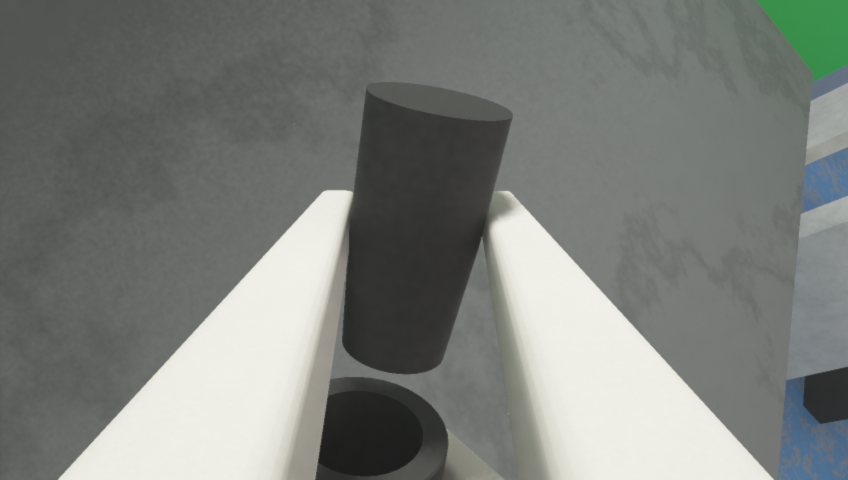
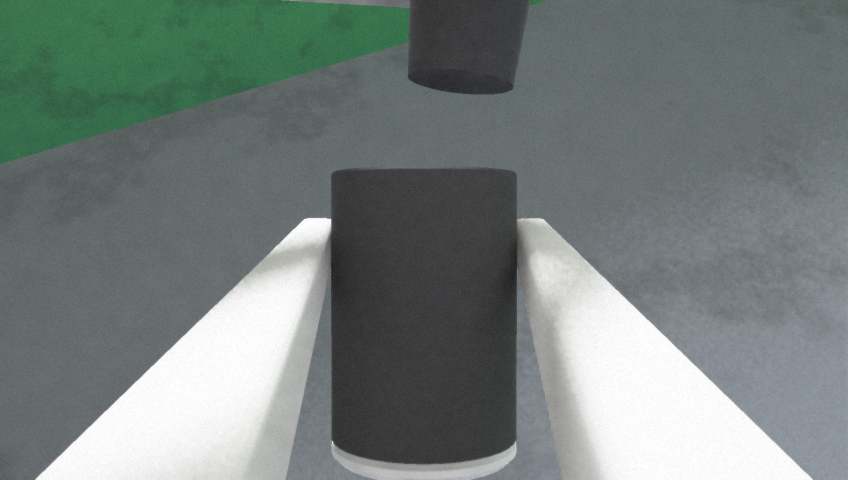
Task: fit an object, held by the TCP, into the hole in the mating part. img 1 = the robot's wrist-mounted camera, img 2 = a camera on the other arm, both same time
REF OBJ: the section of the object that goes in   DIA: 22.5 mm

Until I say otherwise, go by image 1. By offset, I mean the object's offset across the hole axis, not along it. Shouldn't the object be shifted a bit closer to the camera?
Yes

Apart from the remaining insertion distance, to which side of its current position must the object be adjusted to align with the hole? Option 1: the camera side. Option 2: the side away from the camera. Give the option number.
1

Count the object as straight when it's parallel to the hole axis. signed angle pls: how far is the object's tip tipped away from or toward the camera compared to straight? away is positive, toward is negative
-5.7°

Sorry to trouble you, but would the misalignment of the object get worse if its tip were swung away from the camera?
No

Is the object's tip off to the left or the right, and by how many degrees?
The left, 3.1°

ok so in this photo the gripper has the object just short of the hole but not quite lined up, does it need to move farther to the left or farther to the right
farther to the left
